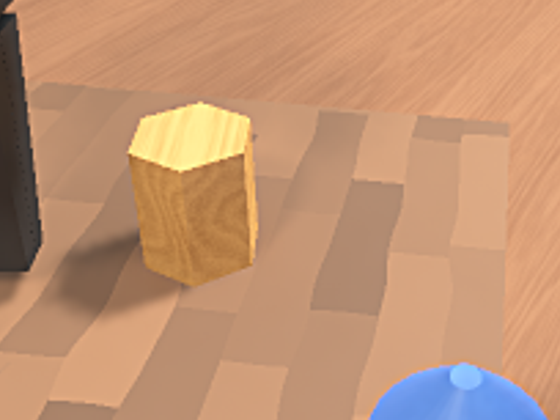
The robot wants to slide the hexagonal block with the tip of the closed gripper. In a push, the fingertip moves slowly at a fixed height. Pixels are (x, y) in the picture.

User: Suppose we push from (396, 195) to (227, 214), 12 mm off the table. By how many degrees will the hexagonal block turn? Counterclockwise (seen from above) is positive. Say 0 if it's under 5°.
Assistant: 0
